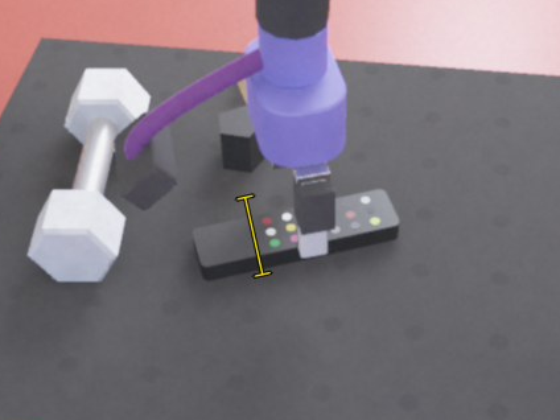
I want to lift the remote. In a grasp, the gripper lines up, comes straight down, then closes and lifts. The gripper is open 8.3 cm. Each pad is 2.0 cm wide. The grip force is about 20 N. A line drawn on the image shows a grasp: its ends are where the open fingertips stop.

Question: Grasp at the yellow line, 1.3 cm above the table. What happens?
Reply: It's held firmly, and lifts cleanly.
